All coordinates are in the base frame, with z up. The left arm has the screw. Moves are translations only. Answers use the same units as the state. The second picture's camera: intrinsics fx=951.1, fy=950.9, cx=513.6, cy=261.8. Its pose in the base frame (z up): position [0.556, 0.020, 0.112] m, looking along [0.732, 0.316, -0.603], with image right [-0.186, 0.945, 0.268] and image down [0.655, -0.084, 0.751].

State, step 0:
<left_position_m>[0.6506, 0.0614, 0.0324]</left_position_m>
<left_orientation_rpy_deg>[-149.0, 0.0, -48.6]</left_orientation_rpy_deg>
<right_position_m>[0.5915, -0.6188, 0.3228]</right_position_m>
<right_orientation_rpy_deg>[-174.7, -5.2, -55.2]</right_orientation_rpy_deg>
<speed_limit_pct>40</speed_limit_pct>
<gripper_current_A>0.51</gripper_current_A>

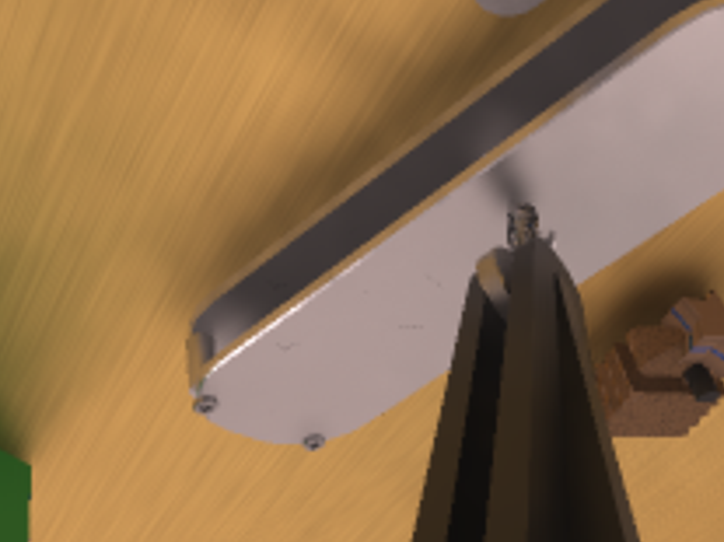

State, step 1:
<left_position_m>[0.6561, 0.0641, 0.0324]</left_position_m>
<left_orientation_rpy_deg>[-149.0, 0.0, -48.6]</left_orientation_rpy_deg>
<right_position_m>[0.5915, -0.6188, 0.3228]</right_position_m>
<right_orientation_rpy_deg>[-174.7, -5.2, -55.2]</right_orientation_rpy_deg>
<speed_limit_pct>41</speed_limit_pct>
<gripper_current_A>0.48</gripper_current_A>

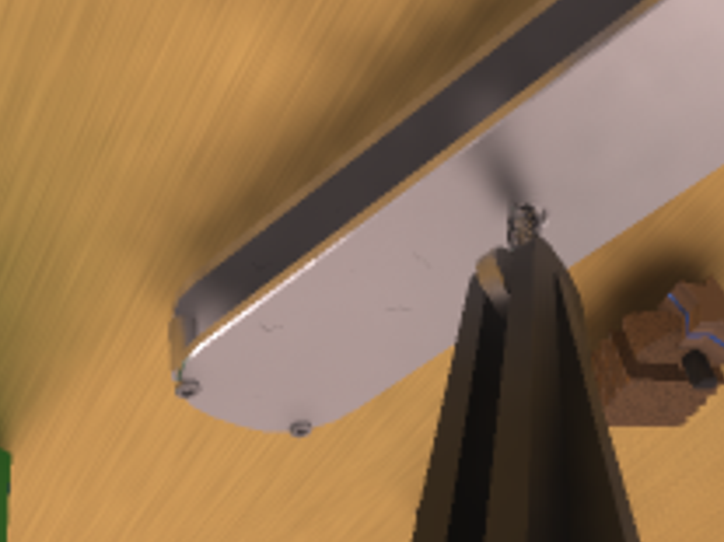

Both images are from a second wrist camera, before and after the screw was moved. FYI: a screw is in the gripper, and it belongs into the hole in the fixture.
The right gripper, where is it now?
[0.5915, -0.6188, 0.3228]
